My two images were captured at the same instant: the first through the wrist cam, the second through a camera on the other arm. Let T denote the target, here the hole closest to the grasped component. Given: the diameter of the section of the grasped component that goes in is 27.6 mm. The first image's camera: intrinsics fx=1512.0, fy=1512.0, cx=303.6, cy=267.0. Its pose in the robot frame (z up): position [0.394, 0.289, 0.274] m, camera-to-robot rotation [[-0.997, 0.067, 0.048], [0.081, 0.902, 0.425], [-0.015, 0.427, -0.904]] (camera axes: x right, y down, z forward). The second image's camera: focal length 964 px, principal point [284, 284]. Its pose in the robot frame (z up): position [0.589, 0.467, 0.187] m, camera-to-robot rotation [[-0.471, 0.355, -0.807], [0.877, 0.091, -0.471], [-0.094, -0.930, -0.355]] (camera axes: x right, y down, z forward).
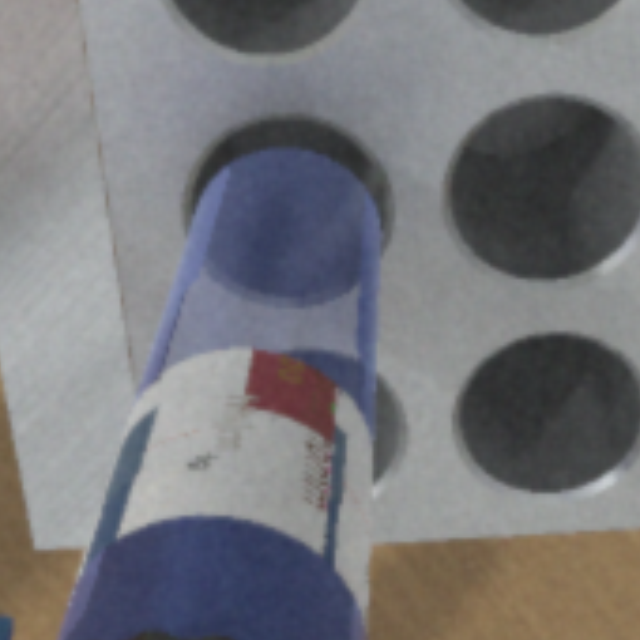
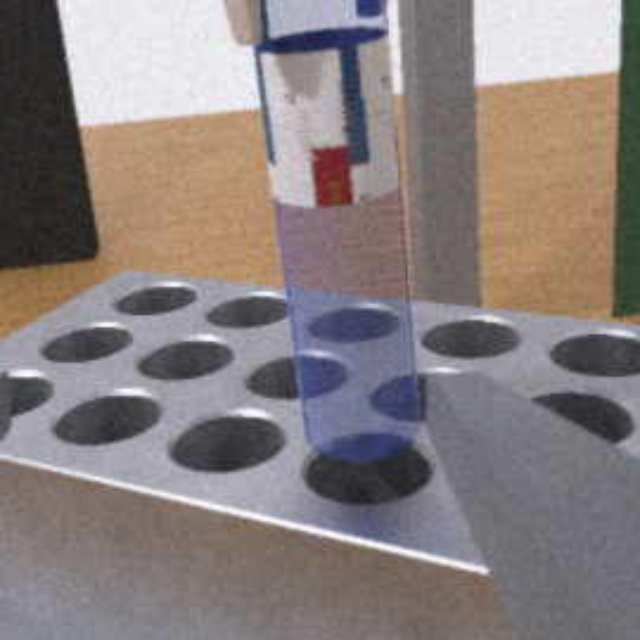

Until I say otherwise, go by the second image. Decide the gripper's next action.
Swing the grasped component's tail end 2° away from the camera, pivoting on its tip. Then guide it straight in.
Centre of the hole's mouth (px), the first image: [288, 213]
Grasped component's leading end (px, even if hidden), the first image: [287, 233]
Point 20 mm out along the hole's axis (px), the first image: [284, 269]
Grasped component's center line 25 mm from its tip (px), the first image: [274, 310]
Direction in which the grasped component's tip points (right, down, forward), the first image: [0.06, -0.42, 0.90]
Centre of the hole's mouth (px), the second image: [367, 466]
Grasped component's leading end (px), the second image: [362, 431]
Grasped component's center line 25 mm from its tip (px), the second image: [352, 338]
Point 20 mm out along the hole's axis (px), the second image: [362, 392]
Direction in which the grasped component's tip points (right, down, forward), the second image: [0.12, 0.91, 0.39]
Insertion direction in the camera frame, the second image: [0.09, 0.93, 0.35]
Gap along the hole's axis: 9.3 mm
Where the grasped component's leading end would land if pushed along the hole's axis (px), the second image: [365, 465]
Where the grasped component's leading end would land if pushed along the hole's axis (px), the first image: [289, 208]
